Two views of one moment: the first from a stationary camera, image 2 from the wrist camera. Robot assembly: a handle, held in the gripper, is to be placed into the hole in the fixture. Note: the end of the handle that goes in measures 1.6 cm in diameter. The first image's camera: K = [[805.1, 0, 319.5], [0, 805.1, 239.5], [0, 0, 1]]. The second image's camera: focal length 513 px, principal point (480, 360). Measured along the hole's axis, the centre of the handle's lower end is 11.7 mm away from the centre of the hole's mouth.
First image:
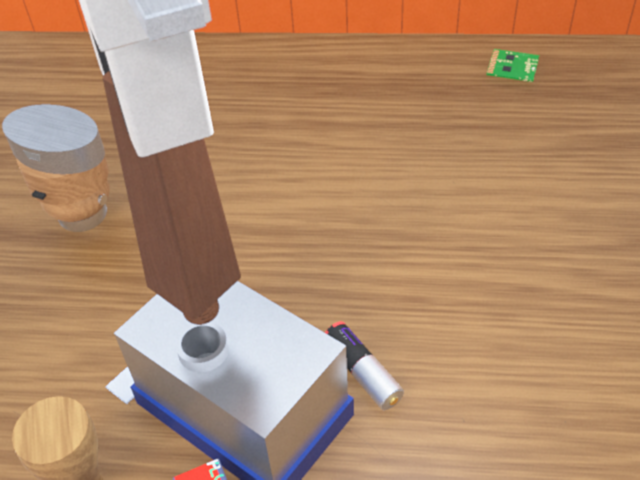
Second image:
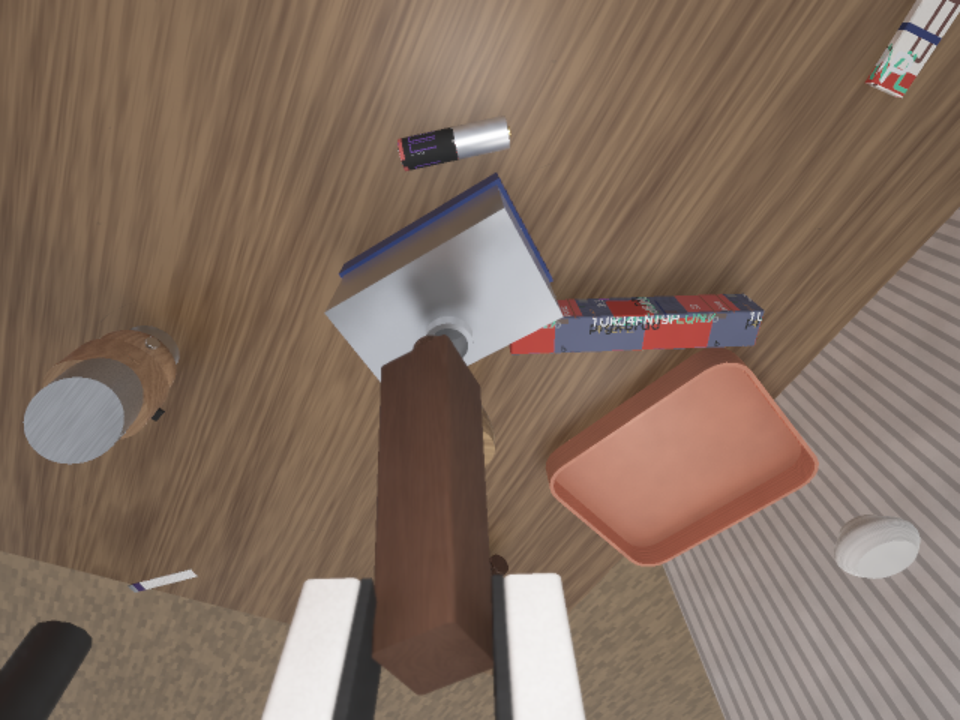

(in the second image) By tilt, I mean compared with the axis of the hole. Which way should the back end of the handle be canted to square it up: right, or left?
It should be canted left.

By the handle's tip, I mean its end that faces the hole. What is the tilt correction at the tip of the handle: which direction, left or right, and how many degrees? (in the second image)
Right, 3°

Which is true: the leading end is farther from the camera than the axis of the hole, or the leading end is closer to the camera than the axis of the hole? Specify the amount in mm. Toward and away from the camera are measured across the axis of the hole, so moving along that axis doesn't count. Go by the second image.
closer, 3.6 mm

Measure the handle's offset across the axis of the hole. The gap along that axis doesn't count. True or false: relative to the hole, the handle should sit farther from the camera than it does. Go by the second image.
True

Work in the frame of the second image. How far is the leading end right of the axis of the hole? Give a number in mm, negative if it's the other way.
-7.0

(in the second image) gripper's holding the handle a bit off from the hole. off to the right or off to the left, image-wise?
to the left

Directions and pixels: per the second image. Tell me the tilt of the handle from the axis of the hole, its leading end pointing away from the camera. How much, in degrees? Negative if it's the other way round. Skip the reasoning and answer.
1
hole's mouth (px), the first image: (200, 341)
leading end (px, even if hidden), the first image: (201, 310)
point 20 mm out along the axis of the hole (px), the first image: (193, 313)
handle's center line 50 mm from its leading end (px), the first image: (182, 234)
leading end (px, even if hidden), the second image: (431, 351)
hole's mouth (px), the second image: (448, 346)
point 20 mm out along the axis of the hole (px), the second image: (447, 370)
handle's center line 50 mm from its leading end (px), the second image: (432, 425)
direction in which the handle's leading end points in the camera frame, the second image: [-0.09, -0.50, 0.86]
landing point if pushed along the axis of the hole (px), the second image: (432, 337)
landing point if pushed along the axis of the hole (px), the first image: (205, 326)
